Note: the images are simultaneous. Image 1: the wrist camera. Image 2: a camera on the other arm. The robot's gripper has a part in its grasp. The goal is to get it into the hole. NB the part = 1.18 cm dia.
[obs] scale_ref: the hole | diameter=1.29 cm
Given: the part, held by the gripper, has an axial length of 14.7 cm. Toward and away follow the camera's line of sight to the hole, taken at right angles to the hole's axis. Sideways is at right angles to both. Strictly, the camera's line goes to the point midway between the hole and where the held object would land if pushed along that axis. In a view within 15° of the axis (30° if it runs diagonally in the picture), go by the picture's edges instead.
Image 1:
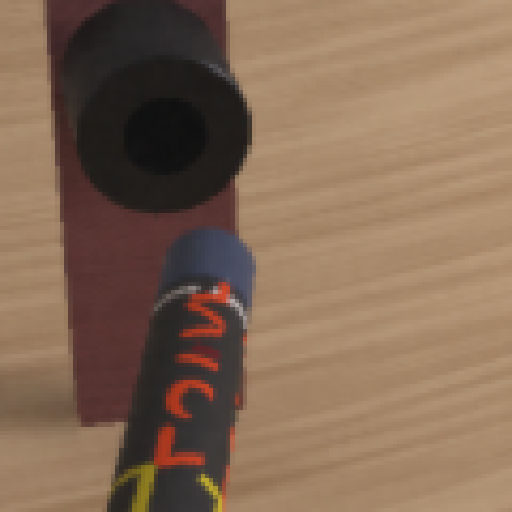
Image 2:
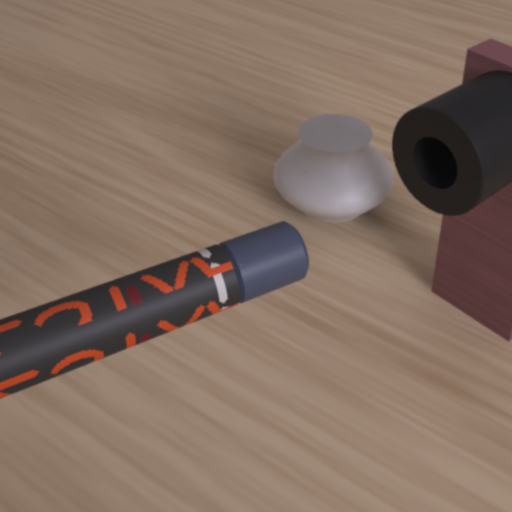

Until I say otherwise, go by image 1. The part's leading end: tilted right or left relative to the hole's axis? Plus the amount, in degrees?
13° right
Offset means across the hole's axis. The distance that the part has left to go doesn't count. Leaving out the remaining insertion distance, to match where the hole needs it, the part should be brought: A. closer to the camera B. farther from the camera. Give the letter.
A
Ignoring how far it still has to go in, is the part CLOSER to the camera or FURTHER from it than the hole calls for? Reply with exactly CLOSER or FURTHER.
FURTHER
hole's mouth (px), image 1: (165, 136)
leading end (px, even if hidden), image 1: (210, 263)
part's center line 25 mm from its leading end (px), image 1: (192, 359)
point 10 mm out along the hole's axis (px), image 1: (174, 162)
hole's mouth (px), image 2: (434, 163)
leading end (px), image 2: (296, 248)
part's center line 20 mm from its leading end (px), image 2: (198, 285)
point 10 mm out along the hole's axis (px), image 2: (406, 179)
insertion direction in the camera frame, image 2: [0.68, -0.38, 0.62]
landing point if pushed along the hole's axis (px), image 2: (434, 166)
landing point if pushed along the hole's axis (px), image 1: (165, 142)
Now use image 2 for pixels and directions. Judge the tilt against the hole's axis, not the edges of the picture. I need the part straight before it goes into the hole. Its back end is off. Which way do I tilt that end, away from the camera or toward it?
Toward the camera.
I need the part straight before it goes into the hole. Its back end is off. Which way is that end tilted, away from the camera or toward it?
Away from the camera.
